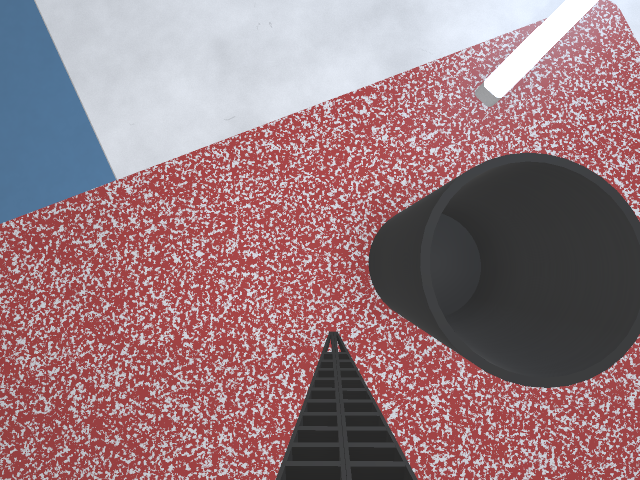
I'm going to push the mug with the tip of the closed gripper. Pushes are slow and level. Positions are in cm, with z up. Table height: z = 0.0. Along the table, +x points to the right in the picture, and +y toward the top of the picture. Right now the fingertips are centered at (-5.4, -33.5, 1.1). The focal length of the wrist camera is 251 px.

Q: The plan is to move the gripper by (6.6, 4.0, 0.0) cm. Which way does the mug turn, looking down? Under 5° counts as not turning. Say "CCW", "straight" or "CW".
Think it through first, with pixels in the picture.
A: The push goes from (333, 334) to (427, 275).
In the picture, it goes mostly right.
The center of mass is at (464, 267). Projected to the push's height, it's at (440, 266).
The push's line passes through the center of mass.
Pushing right, through the center of mass, slides it with almost no turn.
Answer: straight

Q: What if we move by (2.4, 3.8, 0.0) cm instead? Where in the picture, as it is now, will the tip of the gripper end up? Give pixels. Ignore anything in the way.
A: (367, 278)
